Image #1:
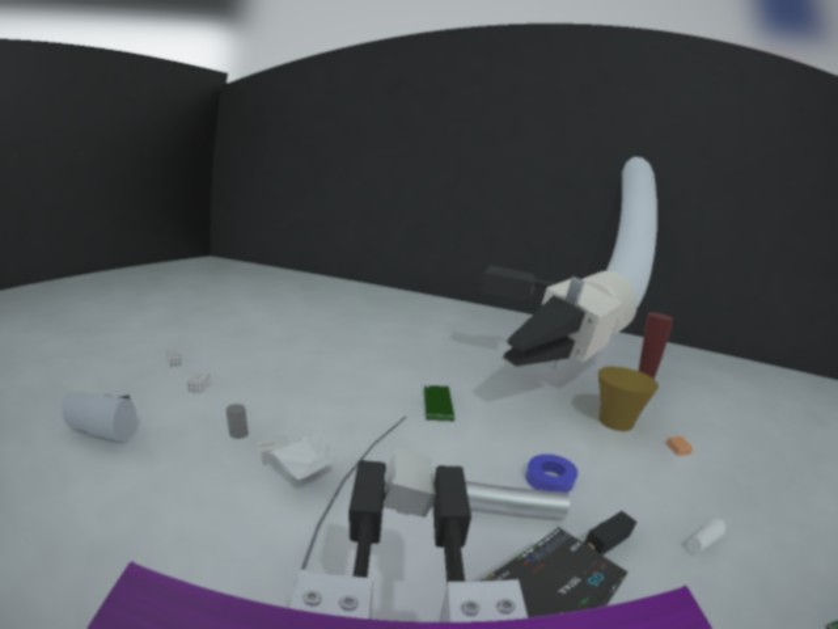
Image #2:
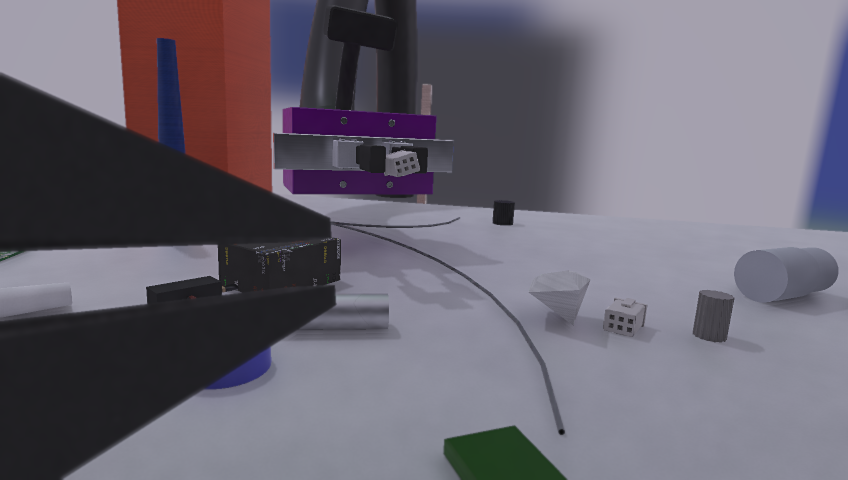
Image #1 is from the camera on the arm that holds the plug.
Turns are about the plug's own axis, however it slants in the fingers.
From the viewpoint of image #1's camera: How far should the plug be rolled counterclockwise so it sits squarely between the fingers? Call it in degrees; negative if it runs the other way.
17
